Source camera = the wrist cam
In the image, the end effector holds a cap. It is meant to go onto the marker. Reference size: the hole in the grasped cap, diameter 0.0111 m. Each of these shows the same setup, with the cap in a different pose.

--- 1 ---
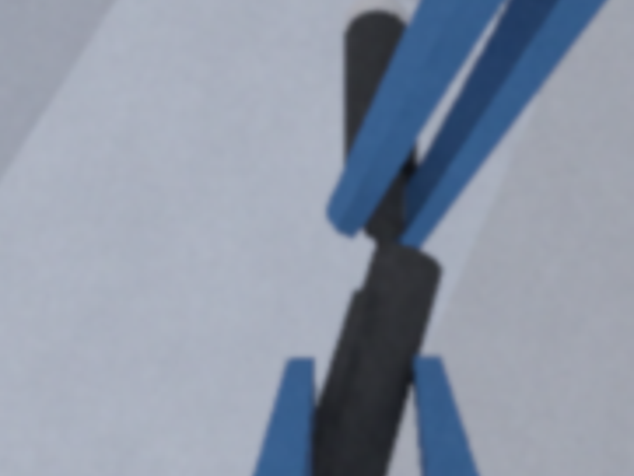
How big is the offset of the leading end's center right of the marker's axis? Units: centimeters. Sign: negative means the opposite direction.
0.43
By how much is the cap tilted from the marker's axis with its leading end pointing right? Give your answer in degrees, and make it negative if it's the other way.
17
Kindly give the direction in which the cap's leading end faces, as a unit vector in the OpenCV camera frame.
[0.26, -0.88, 0.40]

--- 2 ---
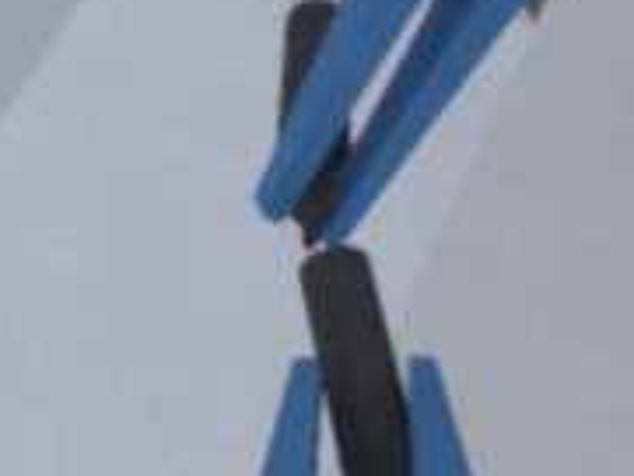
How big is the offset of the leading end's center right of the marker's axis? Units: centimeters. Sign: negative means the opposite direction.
0.46
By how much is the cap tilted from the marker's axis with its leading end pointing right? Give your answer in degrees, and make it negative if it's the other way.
-12
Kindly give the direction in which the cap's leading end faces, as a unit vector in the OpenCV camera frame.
[-0.23, -0.86, 0.45]

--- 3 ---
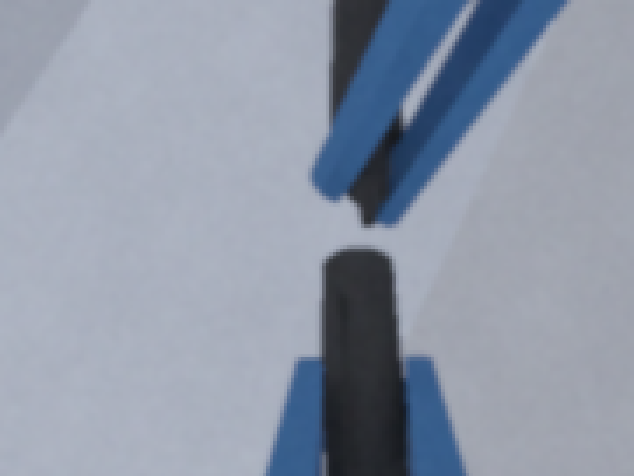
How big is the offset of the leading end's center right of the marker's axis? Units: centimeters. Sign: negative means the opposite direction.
-0.21
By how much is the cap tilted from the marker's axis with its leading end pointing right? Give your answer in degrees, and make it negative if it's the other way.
-2
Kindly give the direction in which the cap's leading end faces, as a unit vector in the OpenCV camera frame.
[-0.06, -0.85, 0.52]
